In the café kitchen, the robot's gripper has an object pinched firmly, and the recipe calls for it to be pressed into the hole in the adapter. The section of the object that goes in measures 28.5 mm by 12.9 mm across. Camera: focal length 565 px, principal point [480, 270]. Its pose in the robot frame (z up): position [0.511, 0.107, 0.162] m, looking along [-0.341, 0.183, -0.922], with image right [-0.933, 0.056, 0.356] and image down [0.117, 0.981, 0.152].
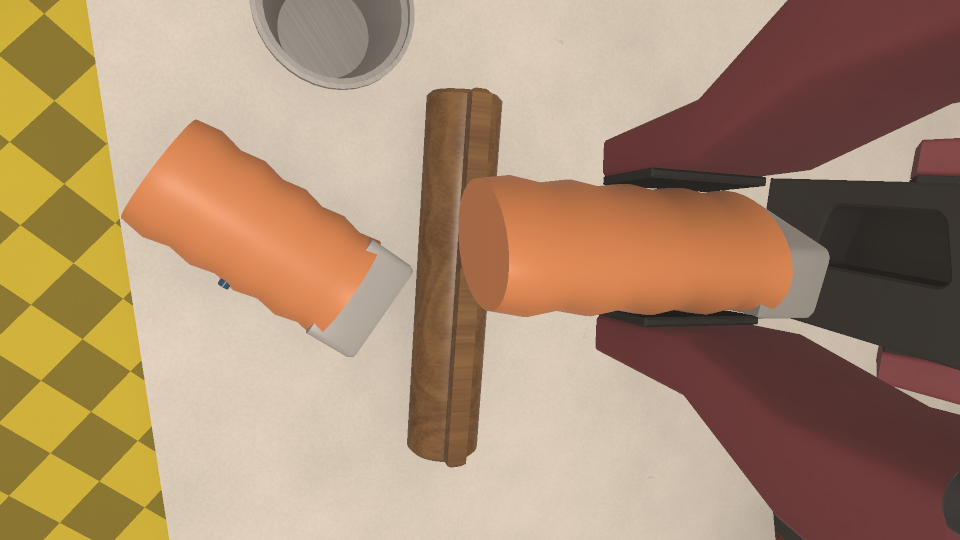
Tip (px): [774, 251]
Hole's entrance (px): [876, 241]
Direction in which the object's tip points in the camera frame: [0.95, 0.01, 0.32]
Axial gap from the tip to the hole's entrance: 24 mm
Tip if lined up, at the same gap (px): [786, 237]
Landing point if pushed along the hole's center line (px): [863, 254]

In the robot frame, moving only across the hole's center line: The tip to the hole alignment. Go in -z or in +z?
+z

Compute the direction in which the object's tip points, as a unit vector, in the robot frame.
[-0.99, 0.13, 0.04]

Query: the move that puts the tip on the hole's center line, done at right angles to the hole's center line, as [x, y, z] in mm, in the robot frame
[-0.3, -2.9, 2.3]

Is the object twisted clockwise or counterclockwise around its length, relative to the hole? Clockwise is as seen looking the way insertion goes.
Clockwise

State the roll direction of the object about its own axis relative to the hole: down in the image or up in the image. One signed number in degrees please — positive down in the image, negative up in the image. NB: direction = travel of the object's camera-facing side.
22.2

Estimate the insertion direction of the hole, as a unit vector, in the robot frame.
[-0.99, 0.13, 0.04]

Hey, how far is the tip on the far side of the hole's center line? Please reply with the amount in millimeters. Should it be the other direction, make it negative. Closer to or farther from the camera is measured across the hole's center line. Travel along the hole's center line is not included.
2

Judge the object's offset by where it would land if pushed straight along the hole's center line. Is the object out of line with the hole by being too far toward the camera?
No
